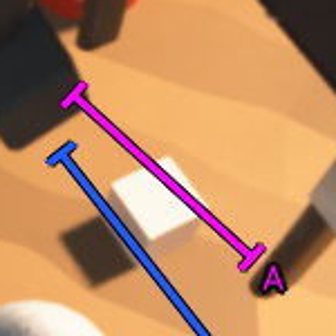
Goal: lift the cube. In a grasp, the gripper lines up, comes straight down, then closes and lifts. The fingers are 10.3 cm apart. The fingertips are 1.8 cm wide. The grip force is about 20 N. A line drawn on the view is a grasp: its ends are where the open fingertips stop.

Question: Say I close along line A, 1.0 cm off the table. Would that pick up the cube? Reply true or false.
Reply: false
